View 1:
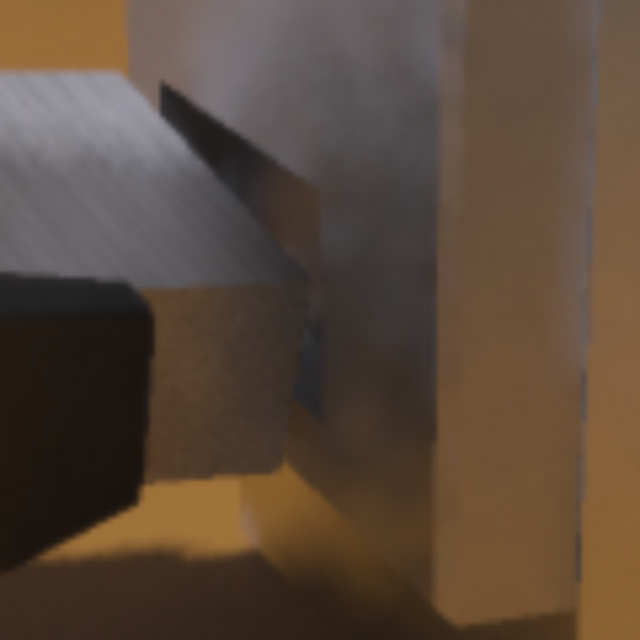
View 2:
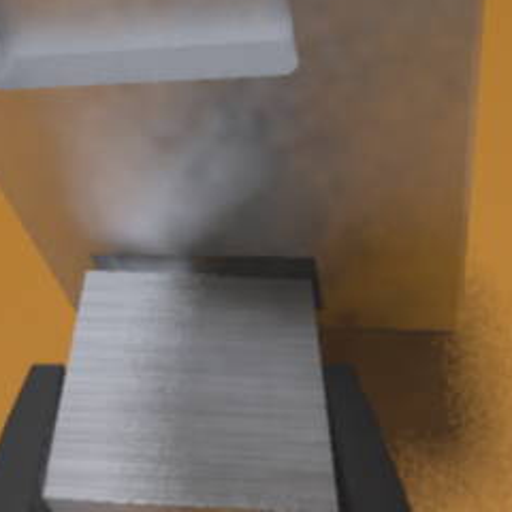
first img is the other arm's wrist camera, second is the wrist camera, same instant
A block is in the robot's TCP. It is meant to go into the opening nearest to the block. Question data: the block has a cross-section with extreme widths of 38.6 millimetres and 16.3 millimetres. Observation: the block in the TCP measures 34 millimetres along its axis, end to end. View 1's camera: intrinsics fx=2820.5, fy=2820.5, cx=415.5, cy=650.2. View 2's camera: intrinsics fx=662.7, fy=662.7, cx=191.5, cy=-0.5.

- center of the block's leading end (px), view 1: [196, 263]
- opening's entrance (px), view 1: [235, 241]
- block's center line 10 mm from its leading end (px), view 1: [78, 269]
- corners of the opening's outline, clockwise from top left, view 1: [159, 79], [320, 191], [322, 424], [165, 282]
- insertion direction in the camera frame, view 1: [0.93, -0.14, 0.34]
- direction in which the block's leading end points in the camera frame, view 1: [0.88, -0.11, 0.46]
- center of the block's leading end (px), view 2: [197, 302]
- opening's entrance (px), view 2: [207, 282]
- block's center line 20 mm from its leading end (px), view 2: [192, 423]
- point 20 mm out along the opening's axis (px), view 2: [192, 404]
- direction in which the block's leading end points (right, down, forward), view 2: [0.04, -0.55, 0.84]
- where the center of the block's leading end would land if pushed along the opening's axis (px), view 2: [199, 288]
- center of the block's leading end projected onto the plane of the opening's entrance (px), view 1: [228, 260]

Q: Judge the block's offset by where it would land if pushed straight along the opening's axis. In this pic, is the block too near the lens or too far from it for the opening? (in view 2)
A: Too far

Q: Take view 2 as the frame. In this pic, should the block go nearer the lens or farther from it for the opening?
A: Nearer

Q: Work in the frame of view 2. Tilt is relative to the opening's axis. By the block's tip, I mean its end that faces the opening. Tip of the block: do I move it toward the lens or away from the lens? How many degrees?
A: Toward the lens, 6°

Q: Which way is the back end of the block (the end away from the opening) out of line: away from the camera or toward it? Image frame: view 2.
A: Toward it

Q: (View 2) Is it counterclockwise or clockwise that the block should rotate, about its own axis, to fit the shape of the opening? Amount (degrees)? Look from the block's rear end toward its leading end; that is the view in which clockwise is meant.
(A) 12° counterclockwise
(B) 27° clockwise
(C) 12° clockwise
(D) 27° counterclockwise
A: A

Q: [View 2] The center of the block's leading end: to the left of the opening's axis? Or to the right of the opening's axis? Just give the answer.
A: left

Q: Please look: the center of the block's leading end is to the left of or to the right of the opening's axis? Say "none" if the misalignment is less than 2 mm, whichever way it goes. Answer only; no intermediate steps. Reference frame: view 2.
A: none

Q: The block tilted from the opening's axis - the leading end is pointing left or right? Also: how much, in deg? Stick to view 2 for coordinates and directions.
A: 5° left

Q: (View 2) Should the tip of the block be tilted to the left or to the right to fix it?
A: The tip should be tilted to the right.

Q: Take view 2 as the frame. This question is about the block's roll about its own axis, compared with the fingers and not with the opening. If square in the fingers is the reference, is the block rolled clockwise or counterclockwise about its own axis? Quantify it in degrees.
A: 0°

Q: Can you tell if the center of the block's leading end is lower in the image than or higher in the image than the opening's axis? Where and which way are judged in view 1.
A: lower

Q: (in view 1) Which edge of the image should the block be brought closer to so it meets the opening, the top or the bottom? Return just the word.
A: top

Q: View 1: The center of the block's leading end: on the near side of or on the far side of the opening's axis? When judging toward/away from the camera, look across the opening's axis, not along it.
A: far side
